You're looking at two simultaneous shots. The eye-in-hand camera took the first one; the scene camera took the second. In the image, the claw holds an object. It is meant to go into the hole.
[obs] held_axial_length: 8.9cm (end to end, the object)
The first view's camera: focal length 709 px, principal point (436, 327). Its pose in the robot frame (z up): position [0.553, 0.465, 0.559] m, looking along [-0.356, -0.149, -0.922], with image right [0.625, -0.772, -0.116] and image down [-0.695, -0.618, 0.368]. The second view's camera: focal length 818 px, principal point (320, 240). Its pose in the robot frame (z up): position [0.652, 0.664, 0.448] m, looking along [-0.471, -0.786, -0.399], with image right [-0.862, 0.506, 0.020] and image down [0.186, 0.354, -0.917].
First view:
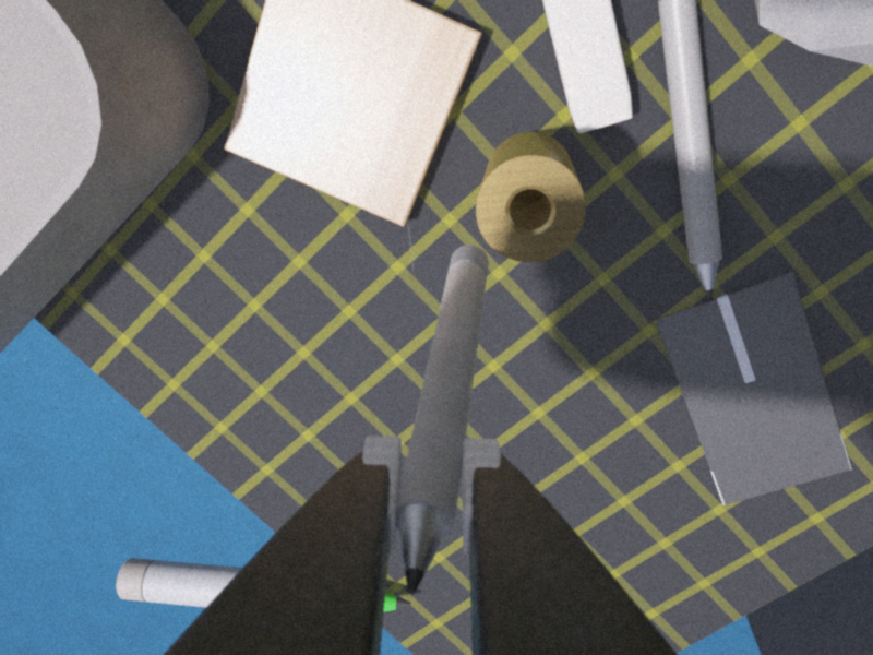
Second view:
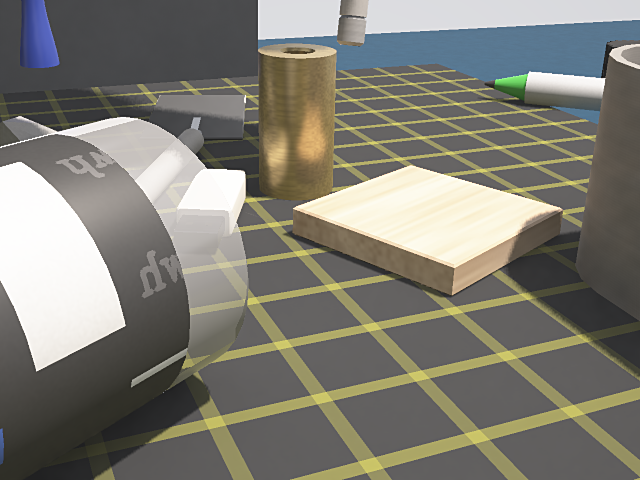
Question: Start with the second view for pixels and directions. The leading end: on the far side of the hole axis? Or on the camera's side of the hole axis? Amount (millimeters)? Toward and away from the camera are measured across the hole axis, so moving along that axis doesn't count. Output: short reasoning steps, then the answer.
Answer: The second view: leading end at (349, 45), hole at (297, 50)
The first view: leading end at (470, 260), hole at (530, 210)
Let g be the gap along the axis, d the offset away from the second view's camera, and s the offset to the right in the second view
s ≈ 16.3 mm
In the second view it looks 1.9 mm out along the axis: 0.98 g + 0.18 d - 0.01 s = 1.9
In the first view it looks 10.6 mm out along the axis: 0.21 g + 0.94 d + 0.27 s = 10.6
Solving: g = 0.9 mm, d = 6.4 mm
Answer: far side, 6.4 mm
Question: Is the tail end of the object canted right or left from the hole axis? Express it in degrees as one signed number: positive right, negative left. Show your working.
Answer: Leading end at (349, 45)
10 mm back along its center line: (353, 12)
If it were straight, that would be at (351, 12)
The difference has a component of 2.6 px right
At about 3.22 px/mm, that's 2.6 / 3.22 = 0.8 mm
Its tail end leans asin(0.8 / 10) = 5° that way, so its leading end points left
Answer: +5
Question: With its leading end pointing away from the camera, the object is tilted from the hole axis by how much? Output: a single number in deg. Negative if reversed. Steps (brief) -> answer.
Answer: If it were straight, the object would be seen about 80° from end-on
It's seen about 91° from end-on
Its tail end leans 91 - 80 = 11° away from the camera, so its leading end points towards the camera
Answer: -11
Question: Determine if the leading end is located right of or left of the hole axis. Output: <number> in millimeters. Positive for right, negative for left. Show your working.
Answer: Leading end at (349, 45), hole at (297, 50)
Gap along the axis ≈ 0.8 mm
Pushed straight in, it lands at (349, 47)
Its miss has a component of 52.5 px right
Scale that way ≈ 3.21 px/mm
Offset = 52.5 / 3.21 = 16.4 mm
Answer: +16.4
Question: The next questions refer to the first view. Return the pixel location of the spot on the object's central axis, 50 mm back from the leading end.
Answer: (445, 398)
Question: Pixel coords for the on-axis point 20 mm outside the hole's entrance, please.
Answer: (530, 232)
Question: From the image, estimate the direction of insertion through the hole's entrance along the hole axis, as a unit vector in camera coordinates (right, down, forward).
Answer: [0.12, -0.37, 0.92]
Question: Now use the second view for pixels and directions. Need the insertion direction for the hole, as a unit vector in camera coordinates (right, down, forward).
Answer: [-0.02, 0.92, 0.40]
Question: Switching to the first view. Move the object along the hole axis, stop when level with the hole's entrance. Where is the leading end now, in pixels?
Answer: (470, 258)
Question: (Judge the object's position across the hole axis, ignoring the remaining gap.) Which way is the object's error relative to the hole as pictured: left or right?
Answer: Left
